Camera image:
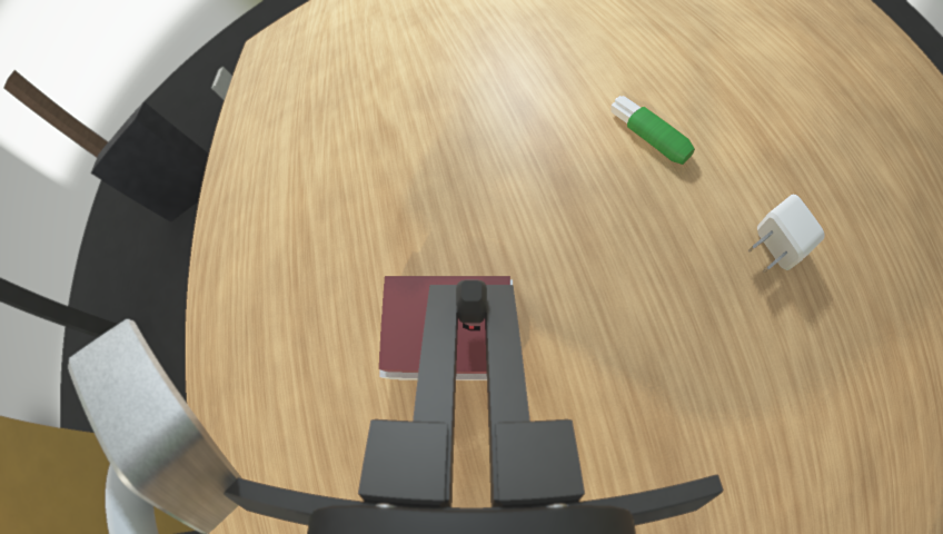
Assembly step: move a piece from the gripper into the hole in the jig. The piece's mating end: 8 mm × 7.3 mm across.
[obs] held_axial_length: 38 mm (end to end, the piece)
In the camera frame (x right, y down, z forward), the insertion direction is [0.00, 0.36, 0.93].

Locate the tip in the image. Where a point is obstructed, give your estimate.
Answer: x=471, y=316

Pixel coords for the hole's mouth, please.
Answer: x=471, y=321

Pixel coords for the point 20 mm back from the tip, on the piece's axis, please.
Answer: x=471, y=304

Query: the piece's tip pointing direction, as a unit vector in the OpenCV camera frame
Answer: [0.00, 0.36, 0.93]

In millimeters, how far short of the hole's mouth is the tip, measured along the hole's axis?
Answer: Hard to tell from nearly end-on: about 1 to 19 mm. A side view would help.

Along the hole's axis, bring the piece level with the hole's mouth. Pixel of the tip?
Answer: x=471, y=320

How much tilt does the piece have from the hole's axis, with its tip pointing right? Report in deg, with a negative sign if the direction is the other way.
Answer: 0

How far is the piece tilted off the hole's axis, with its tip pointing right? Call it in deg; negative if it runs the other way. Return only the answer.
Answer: 0

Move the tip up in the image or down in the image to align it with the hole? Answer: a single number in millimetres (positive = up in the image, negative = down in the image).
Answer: -0.3

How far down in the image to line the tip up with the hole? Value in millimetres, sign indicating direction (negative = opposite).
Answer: 0.3

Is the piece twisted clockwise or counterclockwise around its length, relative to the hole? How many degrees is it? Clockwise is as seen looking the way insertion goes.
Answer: 0 degrees
